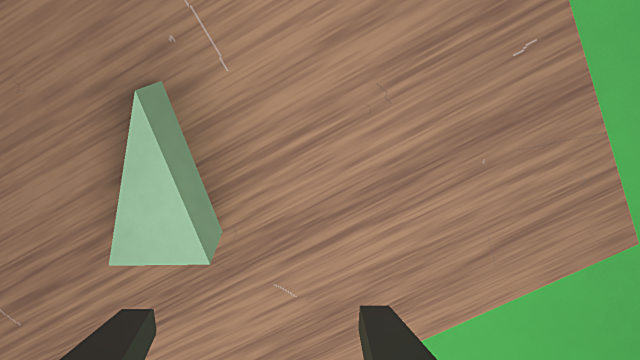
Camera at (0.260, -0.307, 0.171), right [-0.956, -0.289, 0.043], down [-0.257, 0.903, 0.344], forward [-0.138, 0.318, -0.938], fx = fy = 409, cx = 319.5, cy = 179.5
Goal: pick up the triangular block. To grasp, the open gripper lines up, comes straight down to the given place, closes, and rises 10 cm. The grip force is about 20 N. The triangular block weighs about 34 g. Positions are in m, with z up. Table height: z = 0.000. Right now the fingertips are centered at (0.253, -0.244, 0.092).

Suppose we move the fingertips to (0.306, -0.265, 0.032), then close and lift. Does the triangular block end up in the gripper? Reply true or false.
false

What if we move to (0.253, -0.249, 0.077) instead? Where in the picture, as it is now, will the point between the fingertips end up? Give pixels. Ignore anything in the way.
(267, 262)

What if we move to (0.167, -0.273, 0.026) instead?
(507, 192)

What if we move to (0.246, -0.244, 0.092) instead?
(286, 322)

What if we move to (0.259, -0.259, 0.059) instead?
(262, 197)

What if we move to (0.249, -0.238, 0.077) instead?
(272, 301)

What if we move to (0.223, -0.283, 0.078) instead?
(420, 175)
